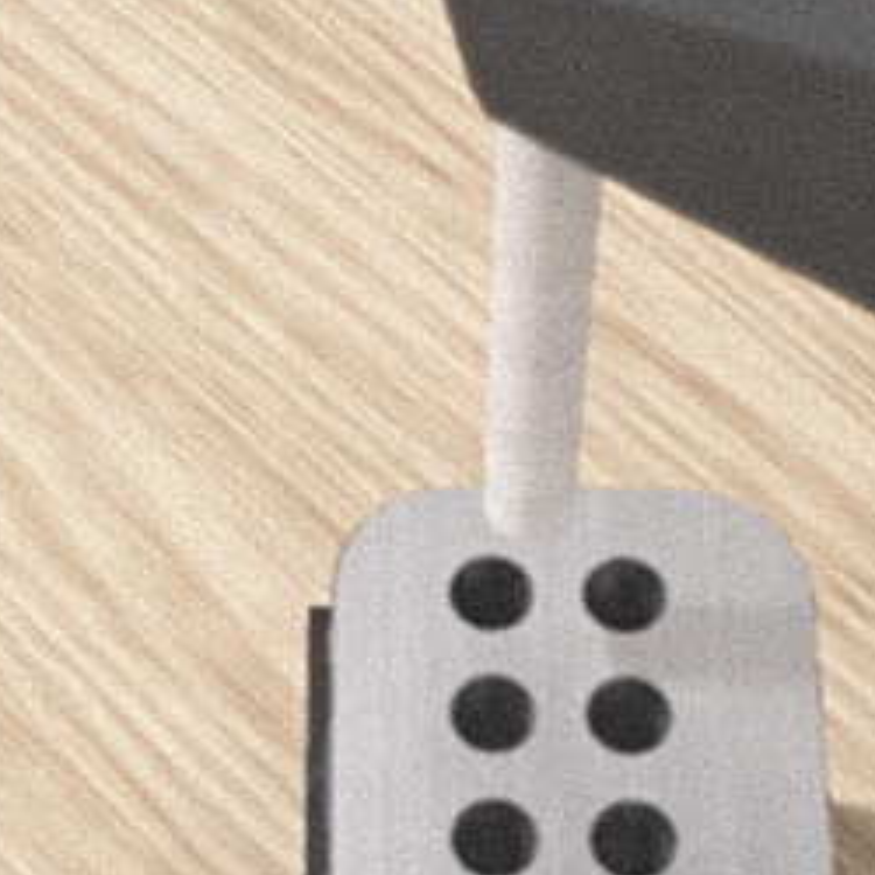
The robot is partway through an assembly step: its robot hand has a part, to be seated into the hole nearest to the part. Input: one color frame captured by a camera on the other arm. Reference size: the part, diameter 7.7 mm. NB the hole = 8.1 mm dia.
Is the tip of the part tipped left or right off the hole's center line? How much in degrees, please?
right, 4°

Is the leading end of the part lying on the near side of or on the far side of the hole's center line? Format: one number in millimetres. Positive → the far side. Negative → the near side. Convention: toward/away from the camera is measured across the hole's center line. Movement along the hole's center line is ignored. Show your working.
Tip at (530, 508), hole at (491, 593)
Gap along the axis ≈ 18.3 mm
Pushed straight in, it lands at (512, 612)
Its miss has a component of 15.3 px to the near side
Scale that way ≈ 9.52 px/mm
Offset = 15.3 / 9.52 = 1.6 mm
Answer: -1.6

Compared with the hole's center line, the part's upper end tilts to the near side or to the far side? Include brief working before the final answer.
Tip at (530, 508)
30 mm back along its center line: (545, 249)
If it were straight, that would be at (565, 296)
The difference has a component of 46.7 px to the far side
At about 11.24 px/mm, that's 46.7 / 11.24 = 4.2 mm
Its upper end leans asin(4.2 / 30) = 8° that way, so its tip points to the near side
Answer: far side

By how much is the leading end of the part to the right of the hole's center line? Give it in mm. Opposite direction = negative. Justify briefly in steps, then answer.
Tip at (530, 508), hole at (491, 593)
Gap along the axis ≈ 18.3 mm
Pushed straight in, it lands at (512, 612)
Its miss has a component of 24.4 px right
Scale that way ≈ 10.77 px/mm
Offset = 24.4 / 10.77 = 2.3 mm
Answer: +2.3
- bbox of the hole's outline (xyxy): [448, 555, 534, 631]
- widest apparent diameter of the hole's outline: 87 px
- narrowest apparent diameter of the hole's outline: 76 px
